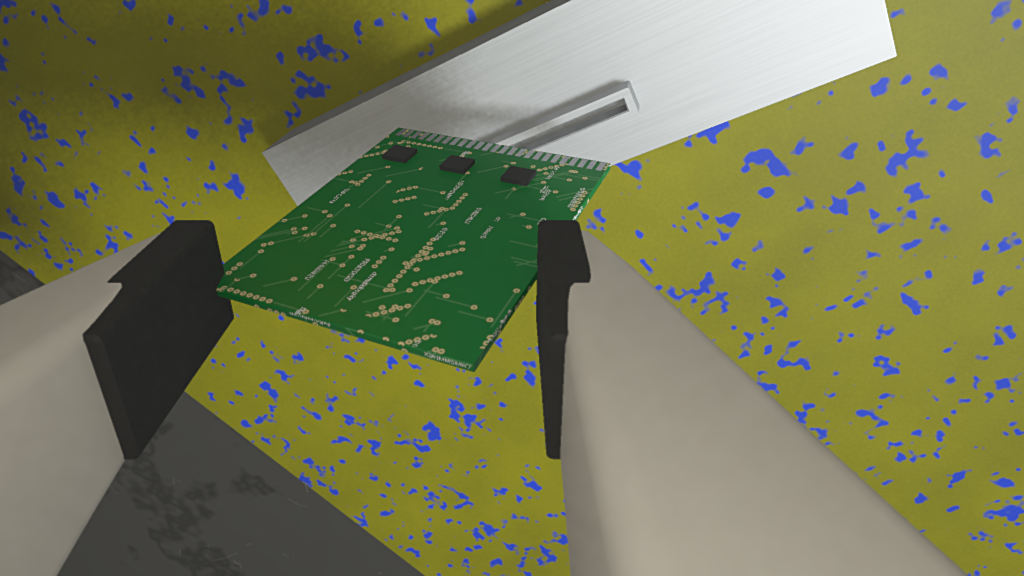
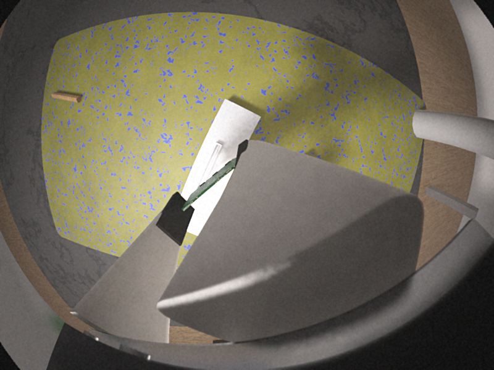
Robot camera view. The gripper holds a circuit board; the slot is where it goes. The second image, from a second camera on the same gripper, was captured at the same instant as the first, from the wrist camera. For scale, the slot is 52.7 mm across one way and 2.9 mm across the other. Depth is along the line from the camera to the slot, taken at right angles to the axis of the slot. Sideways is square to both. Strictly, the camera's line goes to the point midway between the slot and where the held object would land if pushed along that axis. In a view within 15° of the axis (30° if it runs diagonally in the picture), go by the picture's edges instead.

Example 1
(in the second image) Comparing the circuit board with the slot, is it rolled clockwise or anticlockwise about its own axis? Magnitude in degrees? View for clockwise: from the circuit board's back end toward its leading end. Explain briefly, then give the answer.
Across its leading end, its midline runs from [191, 194] to [232, 159]
Matched to the slot, that would run from [201, 201] to [223, 152]
So it's rolled about 26° clockwise
Final answer: clockwise, 26°

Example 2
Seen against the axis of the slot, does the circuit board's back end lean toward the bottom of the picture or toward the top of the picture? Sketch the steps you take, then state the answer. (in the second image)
Leading end at [211, 176]
50 mm back along its center line: [214, 180]
If it were straight, that would be at [205, 197]
The difference has a component of 16.2 px toward the top of the picture
At about 1.44 px/mm, that's 16.2 / 1.44 = 11.2 mm
Its back end leans asin(11.2 / 50) = 13° that way, so its leading end points toward the bottom of the picture
Final answer: up

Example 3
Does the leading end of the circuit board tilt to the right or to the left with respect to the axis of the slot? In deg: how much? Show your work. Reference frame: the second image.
Leading end at [211, 176]
50 mm back along its center line: [214, 180]
If it were straight, that would be at [205, 197]
The difference has a component of 10.1 px to the right
At about 1.51 px/mm, that's 10.1 / 1.51 = 6.7 mm
Its back end leans asin(6.7 / 50) = 8° that way, so its leading end points to the left
Final answer: left, 8°

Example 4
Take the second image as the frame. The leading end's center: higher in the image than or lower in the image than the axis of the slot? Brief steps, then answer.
Leading end at [211, 176], slot at [207, 168]
Gap along the axis ≈ 18.5 mm
Pushed straight in, it lands at [213, 172]
Its miss has a component of 3.3 px toward the bottom of the picture
Scale that way ≈ 0.96 px/mm
Offset = 3.3 / 0.96 = 3.4 mm
Final answer: lower

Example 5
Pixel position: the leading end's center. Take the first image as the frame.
[498, 147]

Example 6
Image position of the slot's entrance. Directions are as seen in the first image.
[525, 146]

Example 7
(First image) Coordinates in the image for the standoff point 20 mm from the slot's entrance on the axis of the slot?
[511, 178]

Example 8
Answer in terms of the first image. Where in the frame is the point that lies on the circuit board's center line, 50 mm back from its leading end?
[376, 272]

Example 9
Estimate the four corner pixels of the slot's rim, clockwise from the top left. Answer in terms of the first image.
[433, 178], [623, 99], [627, 110], [438, 188]

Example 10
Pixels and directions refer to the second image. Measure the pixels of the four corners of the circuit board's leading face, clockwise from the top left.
[190, 193], [232, 159], [233, 160], [191, 195]

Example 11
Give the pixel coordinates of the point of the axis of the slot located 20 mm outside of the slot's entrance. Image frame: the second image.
[204, 174]

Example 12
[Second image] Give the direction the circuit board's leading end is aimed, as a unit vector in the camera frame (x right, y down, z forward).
[-0.23, -0.09, 0.97]

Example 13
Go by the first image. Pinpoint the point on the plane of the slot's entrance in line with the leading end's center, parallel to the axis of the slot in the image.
[513, 120]

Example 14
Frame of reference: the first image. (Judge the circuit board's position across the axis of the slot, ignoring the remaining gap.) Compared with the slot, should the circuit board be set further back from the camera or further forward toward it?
Further back
